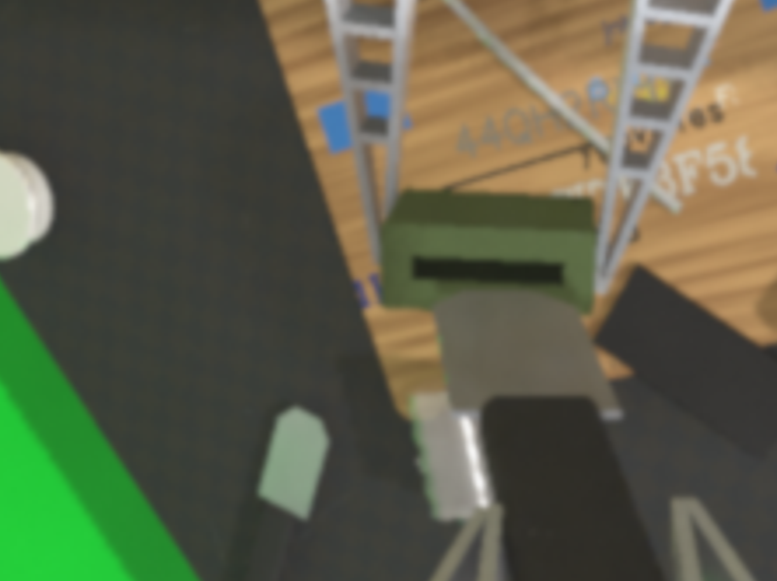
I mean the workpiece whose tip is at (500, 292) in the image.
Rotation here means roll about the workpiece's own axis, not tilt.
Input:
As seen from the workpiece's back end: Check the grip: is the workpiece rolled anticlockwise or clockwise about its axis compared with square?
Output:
Clockwise
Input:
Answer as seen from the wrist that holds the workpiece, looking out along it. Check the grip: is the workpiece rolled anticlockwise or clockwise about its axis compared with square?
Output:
Clockwise
